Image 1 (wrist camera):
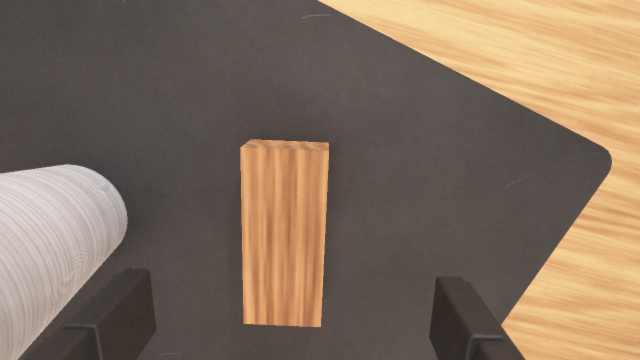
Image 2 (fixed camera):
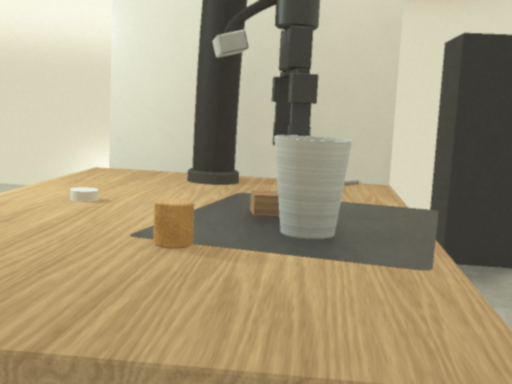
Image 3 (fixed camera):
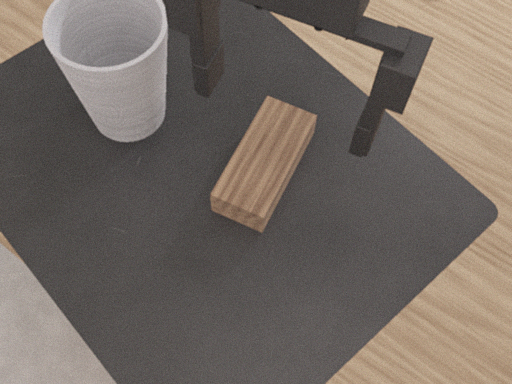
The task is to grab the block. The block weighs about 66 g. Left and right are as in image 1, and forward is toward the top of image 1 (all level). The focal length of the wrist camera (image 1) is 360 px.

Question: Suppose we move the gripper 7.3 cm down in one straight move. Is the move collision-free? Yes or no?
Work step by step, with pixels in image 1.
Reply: Path of the gripper's tip: (292, 304) to (304, 226)
Height above the table: 8.3 cm to 1.0 cm
Nothing is in the way.
Answer: Yes

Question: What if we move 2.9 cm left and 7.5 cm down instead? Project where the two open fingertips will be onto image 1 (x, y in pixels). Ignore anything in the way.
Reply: (163, 222) and (342, 227)

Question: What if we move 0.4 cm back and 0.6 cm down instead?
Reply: (162, 300) and (426, 308)
